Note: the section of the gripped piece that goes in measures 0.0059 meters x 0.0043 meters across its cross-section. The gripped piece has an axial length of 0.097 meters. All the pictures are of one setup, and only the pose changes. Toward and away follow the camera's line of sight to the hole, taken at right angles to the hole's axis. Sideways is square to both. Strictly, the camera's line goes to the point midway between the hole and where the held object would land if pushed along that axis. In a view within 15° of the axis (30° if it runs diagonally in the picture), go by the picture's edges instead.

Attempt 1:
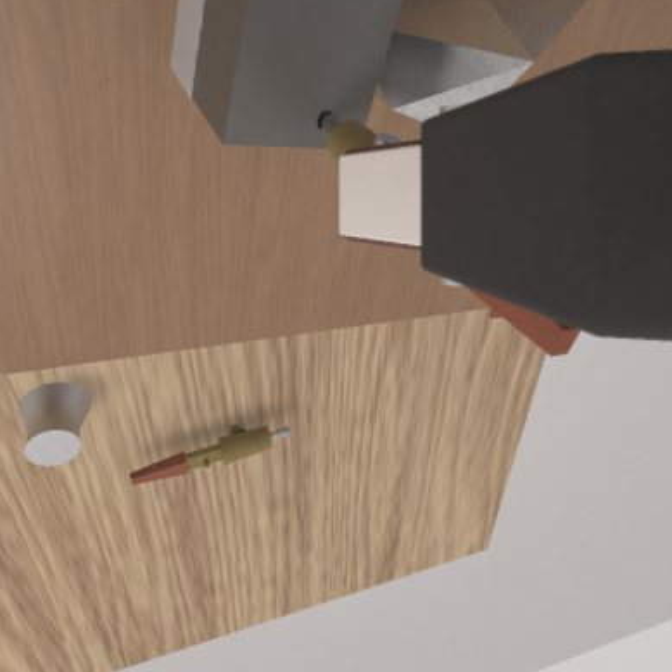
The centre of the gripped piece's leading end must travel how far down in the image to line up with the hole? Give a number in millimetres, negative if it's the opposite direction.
0.0
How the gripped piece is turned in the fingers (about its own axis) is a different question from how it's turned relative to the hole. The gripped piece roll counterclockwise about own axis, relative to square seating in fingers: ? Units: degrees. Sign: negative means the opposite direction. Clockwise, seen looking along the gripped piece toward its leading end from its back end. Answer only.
0
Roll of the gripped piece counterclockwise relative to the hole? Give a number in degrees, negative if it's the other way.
0
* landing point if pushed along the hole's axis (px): [325, 120]

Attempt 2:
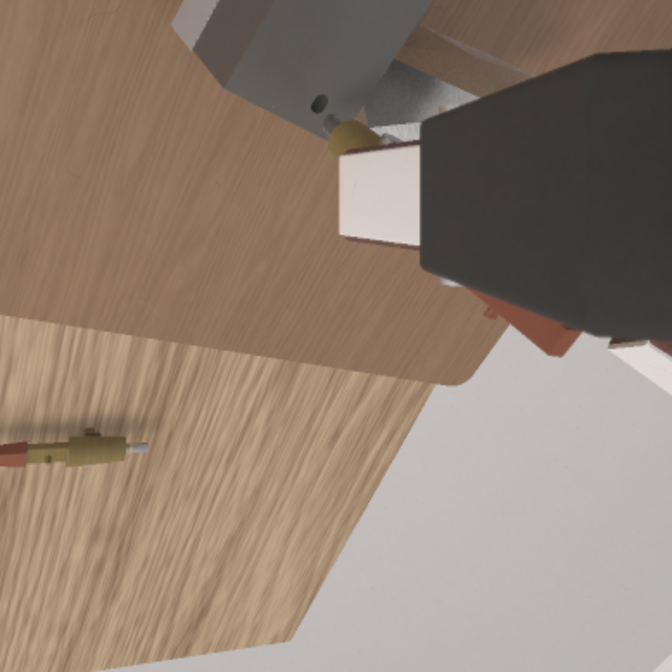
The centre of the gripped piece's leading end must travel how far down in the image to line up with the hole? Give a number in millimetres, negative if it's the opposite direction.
-2.3
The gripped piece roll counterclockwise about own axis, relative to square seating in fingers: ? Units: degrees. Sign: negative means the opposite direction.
-14
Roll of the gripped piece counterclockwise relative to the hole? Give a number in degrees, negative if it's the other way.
7
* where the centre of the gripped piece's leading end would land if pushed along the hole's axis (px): [313, 108]

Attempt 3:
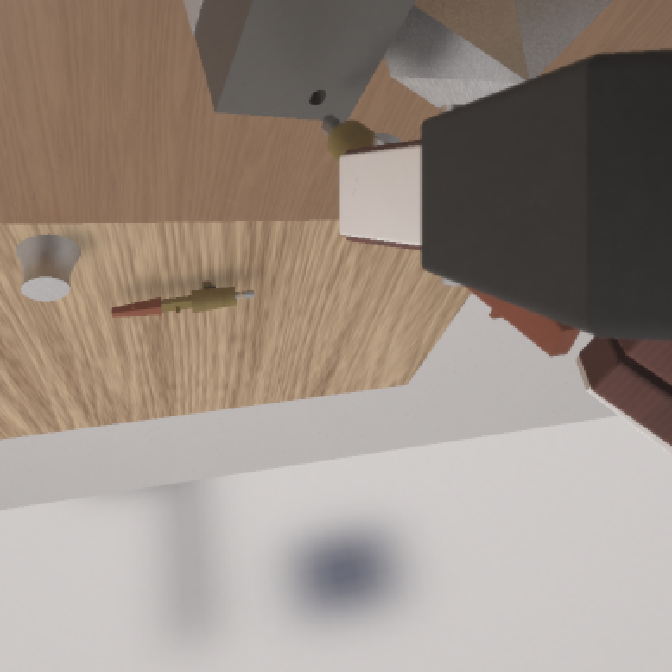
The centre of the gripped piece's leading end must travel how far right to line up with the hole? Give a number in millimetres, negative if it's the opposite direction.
0.2
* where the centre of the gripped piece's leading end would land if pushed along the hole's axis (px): [317, 98]
